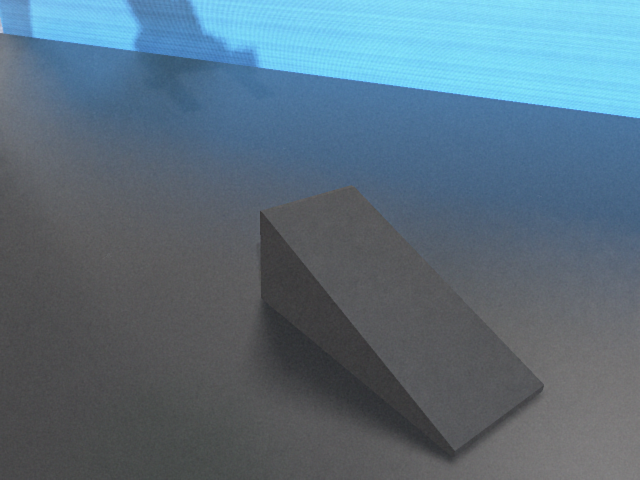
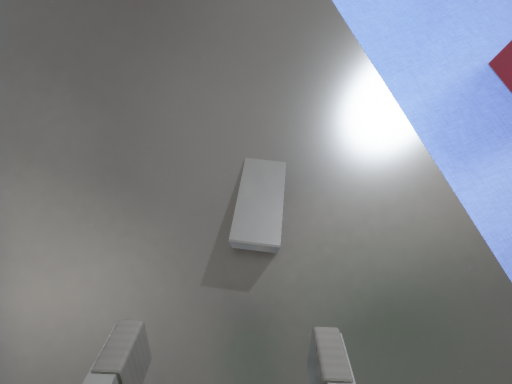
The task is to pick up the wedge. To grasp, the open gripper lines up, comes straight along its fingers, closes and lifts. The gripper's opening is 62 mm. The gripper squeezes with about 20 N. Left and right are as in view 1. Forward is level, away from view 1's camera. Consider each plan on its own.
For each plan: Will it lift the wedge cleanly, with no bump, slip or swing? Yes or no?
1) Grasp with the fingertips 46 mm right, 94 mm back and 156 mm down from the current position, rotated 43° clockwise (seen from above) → No
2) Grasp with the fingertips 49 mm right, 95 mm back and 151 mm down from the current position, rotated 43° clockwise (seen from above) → No
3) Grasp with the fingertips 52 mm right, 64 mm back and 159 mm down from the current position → Yes
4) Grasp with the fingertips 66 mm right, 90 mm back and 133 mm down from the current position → No
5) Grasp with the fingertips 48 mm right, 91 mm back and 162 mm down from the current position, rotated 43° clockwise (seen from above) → No
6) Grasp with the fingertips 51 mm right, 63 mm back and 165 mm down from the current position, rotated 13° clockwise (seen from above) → Yes
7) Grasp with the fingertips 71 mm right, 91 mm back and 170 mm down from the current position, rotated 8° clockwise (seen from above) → Yes
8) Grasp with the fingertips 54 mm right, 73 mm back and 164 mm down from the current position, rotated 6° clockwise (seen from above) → Yes
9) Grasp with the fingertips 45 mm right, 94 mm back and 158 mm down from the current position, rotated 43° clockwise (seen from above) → No
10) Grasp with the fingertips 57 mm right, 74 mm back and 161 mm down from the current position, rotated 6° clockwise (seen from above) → Yes
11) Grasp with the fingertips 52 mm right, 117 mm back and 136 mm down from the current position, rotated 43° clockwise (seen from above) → No
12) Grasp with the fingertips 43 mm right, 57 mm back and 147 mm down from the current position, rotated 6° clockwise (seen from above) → Yes
